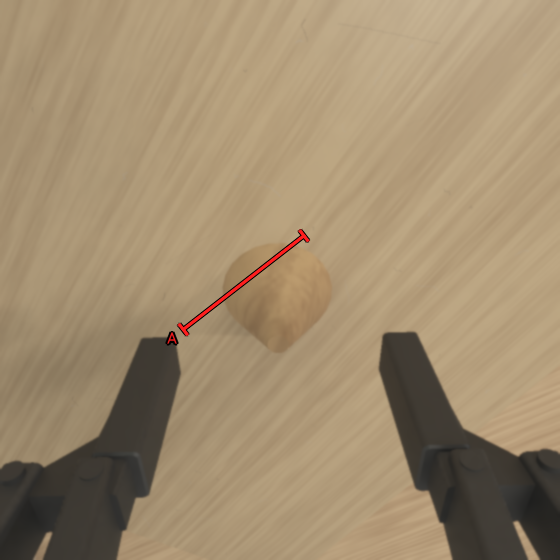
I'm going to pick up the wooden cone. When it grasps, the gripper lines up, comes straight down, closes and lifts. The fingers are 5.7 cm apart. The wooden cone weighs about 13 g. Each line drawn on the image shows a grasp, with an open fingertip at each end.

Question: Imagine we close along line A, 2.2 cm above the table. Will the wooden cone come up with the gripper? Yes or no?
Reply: No
